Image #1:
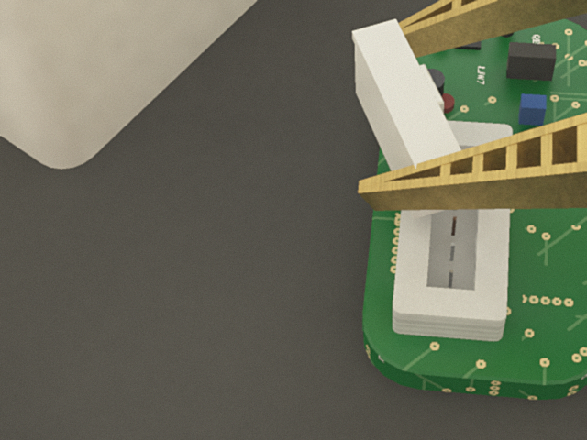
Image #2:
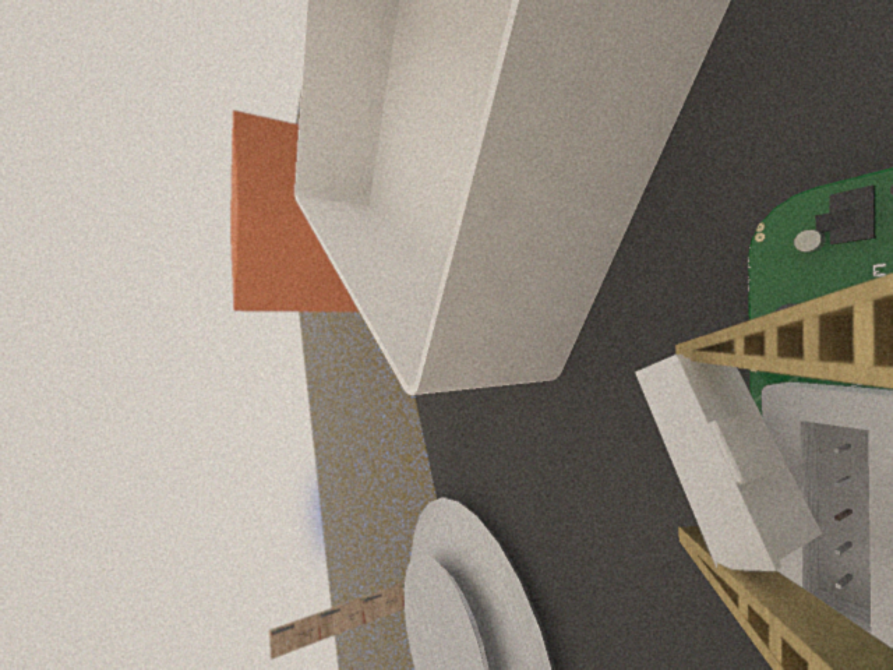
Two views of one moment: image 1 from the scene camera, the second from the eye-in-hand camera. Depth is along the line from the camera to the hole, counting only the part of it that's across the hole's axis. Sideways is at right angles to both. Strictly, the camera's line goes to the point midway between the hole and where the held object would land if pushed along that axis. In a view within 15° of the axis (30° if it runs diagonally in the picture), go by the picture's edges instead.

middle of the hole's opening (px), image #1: [455, 214]
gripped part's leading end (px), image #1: [403, 148]
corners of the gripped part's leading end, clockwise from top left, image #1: [355, 93], [394, 82], [454, 207], [413, 220]
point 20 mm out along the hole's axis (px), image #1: [461, 153]
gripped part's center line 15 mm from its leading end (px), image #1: [405, 101]
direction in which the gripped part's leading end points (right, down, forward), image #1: [0.05, 0.54, 0.84]
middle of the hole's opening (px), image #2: [833, 520]
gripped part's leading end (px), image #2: [749, 441]
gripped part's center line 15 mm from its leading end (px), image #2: [706, 454]
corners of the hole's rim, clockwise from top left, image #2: [800, 420], [868, 430], [871, 632], [802, 601]
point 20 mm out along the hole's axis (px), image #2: [780, 553]
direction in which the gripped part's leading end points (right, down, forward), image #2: [0.87, -0.02, 0.49]
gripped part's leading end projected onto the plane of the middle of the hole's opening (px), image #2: [759, 438]
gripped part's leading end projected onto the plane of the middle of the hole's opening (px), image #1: [403, 160]
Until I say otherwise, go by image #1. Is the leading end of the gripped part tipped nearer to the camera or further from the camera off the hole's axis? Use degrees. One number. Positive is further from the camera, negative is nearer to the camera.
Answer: 0
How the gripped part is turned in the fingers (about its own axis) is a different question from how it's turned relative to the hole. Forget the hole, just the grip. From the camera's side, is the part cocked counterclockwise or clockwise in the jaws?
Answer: counterclockwise
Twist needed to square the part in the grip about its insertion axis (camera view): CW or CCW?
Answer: CW
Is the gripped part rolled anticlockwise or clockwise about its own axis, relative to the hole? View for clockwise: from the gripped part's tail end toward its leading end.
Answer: anticlockwise
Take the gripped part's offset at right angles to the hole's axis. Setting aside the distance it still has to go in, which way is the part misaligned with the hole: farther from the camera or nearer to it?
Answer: Farther
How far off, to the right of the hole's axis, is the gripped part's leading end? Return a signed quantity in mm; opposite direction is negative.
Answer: -10.9
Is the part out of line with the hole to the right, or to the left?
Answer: left
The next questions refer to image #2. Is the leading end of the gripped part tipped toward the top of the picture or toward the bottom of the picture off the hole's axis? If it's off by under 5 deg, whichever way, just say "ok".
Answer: ok
